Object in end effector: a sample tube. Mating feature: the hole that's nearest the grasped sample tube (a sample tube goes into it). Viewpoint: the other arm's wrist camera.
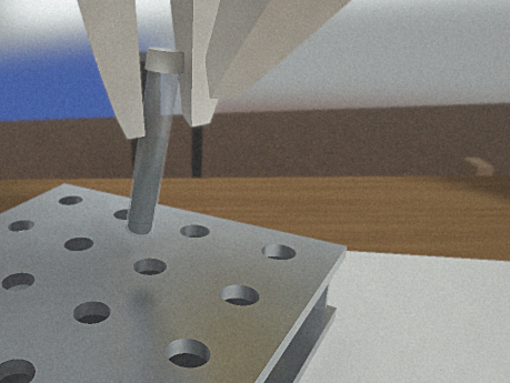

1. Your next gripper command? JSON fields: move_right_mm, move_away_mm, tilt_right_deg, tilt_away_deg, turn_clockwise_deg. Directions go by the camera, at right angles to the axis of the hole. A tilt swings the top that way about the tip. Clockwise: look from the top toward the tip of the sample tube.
{"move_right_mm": 3.8, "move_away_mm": -0.4, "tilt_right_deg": -10, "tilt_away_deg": -1, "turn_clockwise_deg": 0}
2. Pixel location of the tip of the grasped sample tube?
(138,231)
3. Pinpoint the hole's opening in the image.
(149,266)
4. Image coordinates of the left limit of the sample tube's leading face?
(126,230)
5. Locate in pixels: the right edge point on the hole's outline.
(166,266)
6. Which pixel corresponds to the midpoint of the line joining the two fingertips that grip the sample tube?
(164,125)
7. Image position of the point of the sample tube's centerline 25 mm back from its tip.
(148,169)
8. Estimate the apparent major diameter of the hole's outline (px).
33 px
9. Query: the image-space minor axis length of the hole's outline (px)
17 px
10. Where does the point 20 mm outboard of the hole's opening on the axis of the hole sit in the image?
(148,220)
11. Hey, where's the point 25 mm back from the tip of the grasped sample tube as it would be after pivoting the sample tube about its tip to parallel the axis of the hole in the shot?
(136,169)
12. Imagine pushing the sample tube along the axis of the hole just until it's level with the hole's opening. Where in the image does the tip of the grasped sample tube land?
(140,266)
